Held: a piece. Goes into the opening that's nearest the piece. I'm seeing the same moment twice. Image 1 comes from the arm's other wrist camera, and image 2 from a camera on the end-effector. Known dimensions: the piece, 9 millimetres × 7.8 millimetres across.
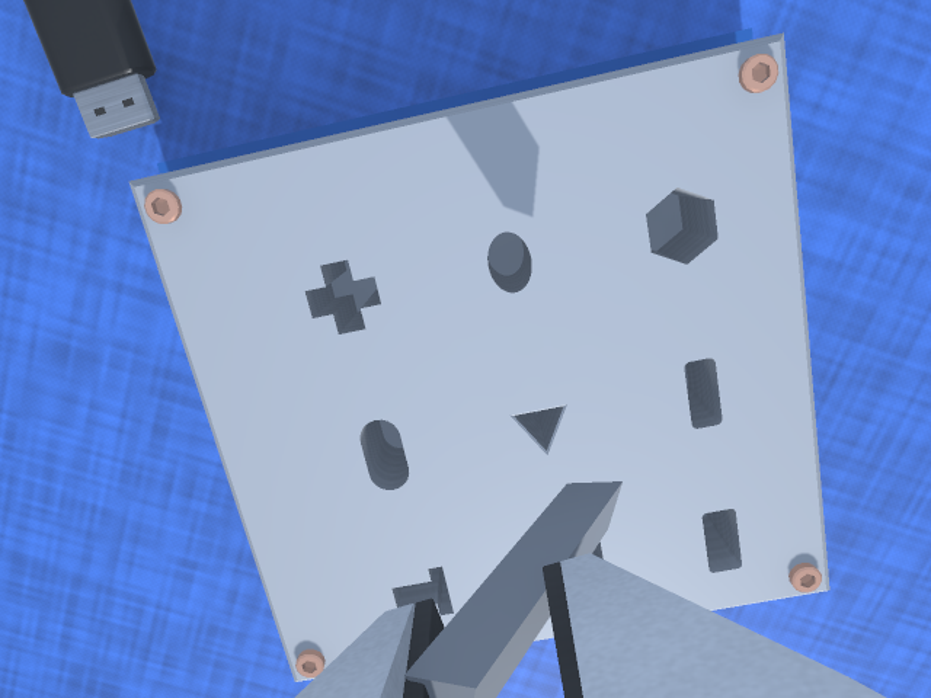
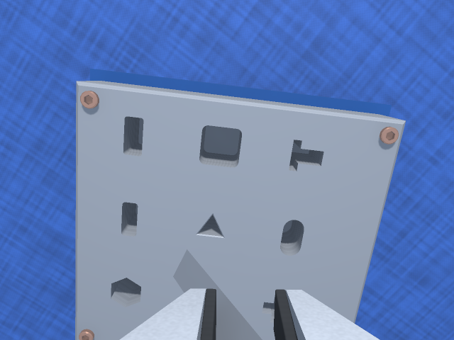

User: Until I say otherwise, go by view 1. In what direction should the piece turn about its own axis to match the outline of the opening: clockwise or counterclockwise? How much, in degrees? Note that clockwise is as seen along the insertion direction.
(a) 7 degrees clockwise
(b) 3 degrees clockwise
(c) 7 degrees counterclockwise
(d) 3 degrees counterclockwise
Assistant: a
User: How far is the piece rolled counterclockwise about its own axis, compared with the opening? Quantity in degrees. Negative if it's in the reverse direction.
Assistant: 7
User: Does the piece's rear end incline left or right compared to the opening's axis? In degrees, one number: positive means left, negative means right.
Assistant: 31
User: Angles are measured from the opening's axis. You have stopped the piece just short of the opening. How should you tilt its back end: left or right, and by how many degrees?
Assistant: Right, 31°
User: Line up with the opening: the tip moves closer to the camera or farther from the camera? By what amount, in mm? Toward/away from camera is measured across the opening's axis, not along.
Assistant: 1.9 mm closer
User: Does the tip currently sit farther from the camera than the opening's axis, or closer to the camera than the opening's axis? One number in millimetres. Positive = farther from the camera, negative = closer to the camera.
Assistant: 1.9
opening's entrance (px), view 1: (541, 425)
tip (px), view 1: (598, 498)
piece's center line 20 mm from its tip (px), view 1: (541, 576)
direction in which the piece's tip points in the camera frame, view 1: [0.52, -0.31, 0.80]
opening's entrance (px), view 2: (211, 228)
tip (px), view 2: (187, 264)
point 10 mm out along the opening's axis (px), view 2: (209, 241)
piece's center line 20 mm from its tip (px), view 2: (220, 307)
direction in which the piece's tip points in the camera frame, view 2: [-0.50, -0.30, 0.81]
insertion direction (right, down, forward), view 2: [0.01, -0.26, 0.97]
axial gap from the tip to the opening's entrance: 28.9 mm
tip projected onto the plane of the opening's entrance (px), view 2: (196, 224)
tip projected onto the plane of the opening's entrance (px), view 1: (571, 425)
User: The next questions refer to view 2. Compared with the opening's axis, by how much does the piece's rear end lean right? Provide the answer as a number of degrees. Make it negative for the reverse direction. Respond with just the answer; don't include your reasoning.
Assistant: 31
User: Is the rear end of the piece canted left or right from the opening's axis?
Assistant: right
